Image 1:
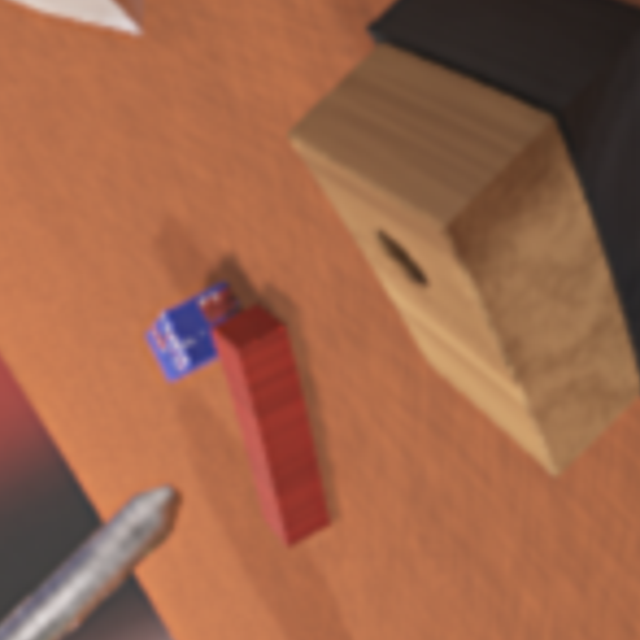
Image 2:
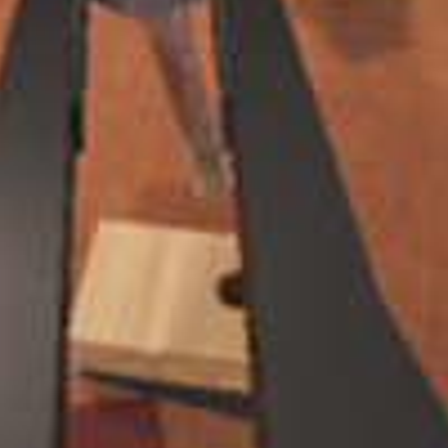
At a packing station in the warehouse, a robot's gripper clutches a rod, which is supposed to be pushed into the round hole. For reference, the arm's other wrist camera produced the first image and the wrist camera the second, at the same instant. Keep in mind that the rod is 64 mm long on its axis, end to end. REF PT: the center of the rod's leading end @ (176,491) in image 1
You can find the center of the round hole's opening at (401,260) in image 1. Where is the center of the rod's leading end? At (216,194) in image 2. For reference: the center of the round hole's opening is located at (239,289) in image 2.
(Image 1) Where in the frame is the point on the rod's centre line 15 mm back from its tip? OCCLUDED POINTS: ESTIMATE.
(86,578)
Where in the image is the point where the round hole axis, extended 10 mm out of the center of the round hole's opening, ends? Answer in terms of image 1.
(340,318)
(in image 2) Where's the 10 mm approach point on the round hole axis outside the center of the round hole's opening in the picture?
(236,266)
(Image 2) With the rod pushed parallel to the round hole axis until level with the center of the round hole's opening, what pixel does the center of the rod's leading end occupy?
(228,291)
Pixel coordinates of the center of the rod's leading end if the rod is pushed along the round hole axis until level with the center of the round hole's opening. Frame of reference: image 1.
(411,274)
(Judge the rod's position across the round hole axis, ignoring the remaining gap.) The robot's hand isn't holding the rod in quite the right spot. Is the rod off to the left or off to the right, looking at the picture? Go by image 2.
It's off to the left.
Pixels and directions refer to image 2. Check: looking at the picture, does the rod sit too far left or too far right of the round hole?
Too far left
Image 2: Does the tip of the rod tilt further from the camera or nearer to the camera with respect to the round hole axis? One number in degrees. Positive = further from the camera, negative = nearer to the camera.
-3
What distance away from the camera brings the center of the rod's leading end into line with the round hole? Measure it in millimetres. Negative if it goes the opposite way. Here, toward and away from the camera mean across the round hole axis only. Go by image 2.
0.2
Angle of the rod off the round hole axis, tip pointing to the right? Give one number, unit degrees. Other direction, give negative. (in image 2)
5
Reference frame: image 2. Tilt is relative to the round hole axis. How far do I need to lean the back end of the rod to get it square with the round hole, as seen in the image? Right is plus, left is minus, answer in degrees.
5°
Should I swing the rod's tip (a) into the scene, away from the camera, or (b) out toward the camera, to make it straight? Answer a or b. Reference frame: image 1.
a
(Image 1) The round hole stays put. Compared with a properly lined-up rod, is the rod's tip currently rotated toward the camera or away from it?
The tip is rotated 5° toward the camera.
